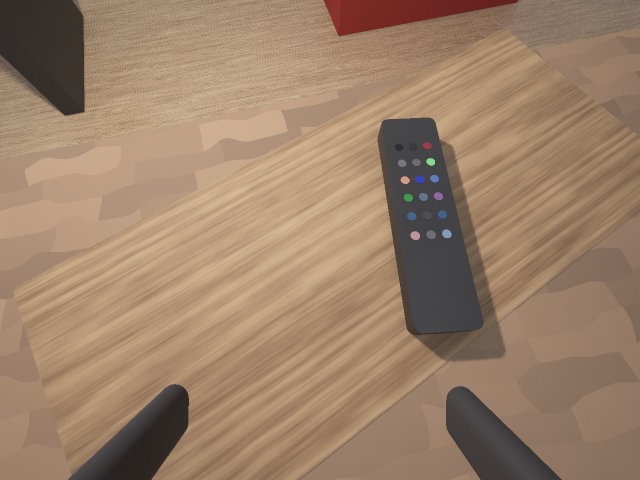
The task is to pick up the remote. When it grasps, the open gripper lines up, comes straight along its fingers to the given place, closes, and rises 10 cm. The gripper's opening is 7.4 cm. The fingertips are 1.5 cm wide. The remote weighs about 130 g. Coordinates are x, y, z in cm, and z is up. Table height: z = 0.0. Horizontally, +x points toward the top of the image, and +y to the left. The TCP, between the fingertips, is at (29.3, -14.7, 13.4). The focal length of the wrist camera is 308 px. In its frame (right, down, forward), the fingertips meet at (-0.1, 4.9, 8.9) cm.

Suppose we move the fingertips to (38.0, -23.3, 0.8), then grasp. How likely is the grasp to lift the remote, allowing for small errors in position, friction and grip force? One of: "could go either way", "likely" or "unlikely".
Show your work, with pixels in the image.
Open fingertips: (382, 255) and (477, 256)
Their height above the table: 0.8 cm
Way in: clear.
The fingers overlap it by 1.5 cm from their tips.
Width at the pads: 4.8 cm
Once gripped, the pads press on it about 5° from head-on.
Weight: about 130 g
Center of mass: (422, 216)
The pads can hold that.
Answer: likely
